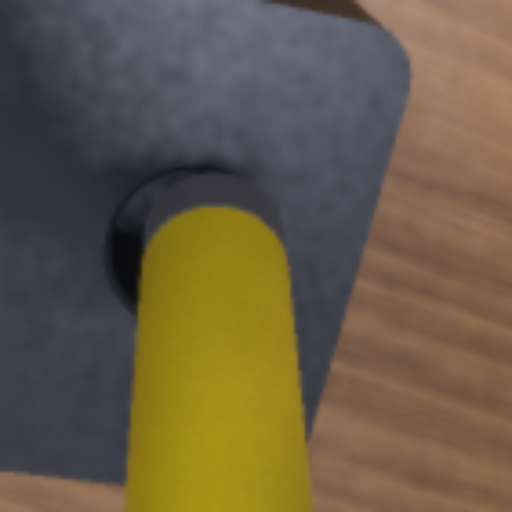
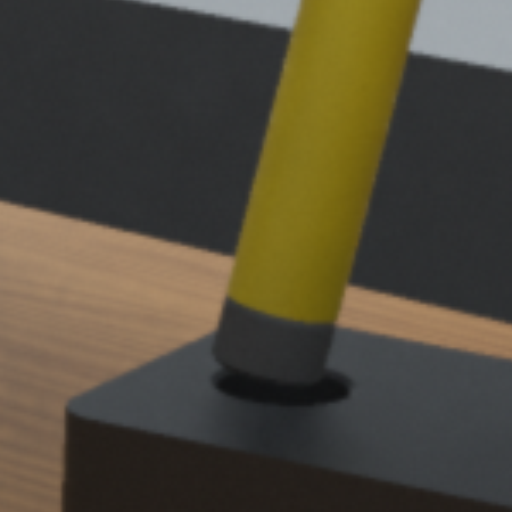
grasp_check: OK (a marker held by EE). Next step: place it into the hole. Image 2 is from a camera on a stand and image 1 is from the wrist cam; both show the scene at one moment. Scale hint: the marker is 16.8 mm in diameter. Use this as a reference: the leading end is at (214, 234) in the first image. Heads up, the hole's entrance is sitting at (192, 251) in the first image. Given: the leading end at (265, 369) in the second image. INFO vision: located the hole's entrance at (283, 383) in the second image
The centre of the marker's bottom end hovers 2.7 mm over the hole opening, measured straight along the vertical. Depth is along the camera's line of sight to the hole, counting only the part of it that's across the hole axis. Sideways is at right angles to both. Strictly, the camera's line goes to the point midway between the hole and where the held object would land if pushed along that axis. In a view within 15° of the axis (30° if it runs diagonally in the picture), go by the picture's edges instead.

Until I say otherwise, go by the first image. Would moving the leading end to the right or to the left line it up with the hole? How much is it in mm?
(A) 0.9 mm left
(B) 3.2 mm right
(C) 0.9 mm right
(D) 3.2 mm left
D
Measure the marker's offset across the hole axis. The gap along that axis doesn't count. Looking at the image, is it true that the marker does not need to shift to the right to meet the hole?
Yes
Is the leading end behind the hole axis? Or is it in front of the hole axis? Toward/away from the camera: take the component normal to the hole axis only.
in front
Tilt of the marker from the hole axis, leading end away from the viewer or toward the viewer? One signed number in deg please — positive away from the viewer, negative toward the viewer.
-1
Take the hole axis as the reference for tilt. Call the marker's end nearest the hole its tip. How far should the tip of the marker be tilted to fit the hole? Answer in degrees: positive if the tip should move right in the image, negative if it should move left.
-11°
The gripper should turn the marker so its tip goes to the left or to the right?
So the tip goes to the left.
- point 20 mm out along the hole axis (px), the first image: (220, 316)
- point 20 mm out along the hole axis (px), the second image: (292, 254)
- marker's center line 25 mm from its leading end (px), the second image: (307, 209)
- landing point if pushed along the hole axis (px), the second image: (264, 386)
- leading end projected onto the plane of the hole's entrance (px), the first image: (210, 227)
